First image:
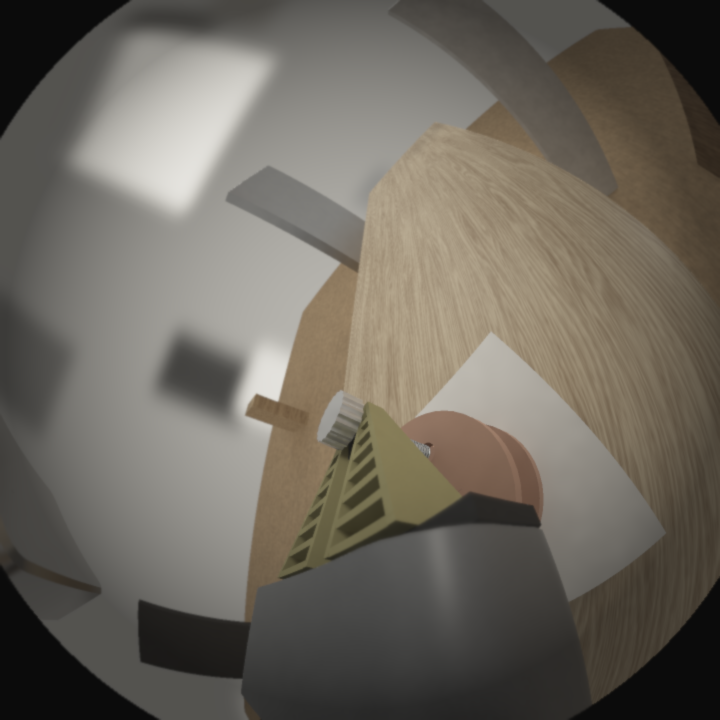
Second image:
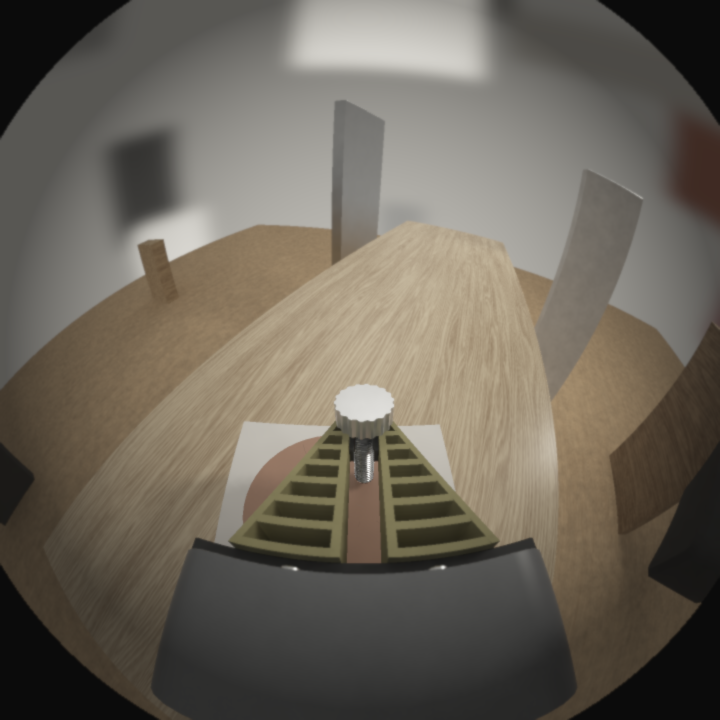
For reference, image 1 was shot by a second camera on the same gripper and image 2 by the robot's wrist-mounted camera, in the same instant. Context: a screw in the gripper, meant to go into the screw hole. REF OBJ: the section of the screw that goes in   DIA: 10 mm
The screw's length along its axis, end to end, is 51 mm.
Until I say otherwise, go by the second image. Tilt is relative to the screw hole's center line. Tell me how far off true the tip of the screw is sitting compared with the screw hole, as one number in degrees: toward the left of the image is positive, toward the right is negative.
-4°
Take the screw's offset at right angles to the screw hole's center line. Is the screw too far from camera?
No
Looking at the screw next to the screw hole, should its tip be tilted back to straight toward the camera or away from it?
Its tip should be tilted back away from the camera.
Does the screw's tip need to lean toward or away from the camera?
It needs to lean away from the camera.
